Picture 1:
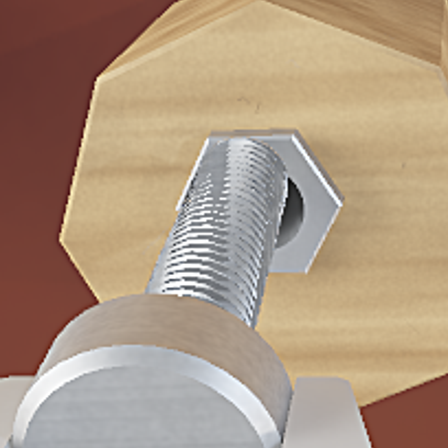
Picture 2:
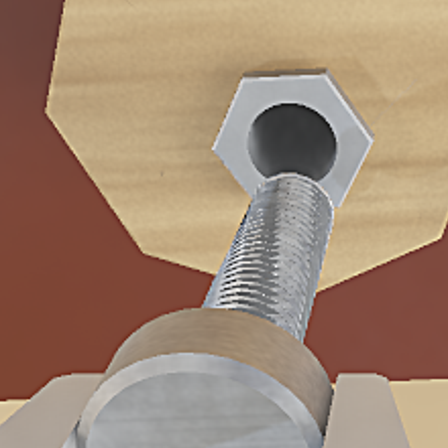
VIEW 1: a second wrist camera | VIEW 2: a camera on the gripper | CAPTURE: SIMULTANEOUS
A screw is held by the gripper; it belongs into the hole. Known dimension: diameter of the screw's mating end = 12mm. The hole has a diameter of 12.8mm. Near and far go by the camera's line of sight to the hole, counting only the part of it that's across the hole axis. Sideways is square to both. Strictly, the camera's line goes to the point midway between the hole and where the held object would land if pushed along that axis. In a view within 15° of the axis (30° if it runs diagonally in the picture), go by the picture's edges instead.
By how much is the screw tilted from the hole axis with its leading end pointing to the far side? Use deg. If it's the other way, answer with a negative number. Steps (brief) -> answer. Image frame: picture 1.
If it were straight, the screw would be seen about 22° from end-on
It's seen about 23° from end-on
Its tail end leans 23 - 22 = 1° to the far side, so its leading end points to the near side
So: -1
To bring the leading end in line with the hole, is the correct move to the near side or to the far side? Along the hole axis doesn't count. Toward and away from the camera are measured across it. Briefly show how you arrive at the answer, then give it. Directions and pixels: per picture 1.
Picture 1: leading end at [243, 178], hole at [258, 208]
Picture 2: leading end at [293, 211], hole at [292, 146]
Let g be the gap along the axis, d the offset away from picture 1's camera, and s the offset to the right in picture 1
s ≈ -3.3 mm
In picture 1 it looks -2.8 mm out along the axis: 0.39 g + 0.92 d + 0.02 s = -2.8
In picture 2 it looks 8.7 mm out along the axis: 0.37 g - 0.92 d - 0.13 s = 8.7
Solving: g = 7.3 mm, d = -6.1 mm
So: Far side
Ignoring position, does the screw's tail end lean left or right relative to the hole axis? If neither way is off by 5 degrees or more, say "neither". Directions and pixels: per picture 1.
neither
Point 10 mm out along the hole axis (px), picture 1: [246, 235]
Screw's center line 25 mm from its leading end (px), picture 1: [215, 264]
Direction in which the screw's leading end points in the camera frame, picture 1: [0.00, -0.53, 0.85]
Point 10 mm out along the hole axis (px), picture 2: [285, 172]
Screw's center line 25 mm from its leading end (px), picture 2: [266, 286]
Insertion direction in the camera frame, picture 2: [-0.03, -0.54, 0.84]
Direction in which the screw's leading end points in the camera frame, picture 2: [0.00, -0.50, 0.87]
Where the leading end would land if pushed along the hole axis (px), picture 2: [297, 191]
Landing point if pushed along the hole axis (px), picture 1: [252, 159]
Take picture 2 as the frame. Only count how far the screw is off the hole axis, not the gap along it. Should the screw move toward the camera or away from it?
toward
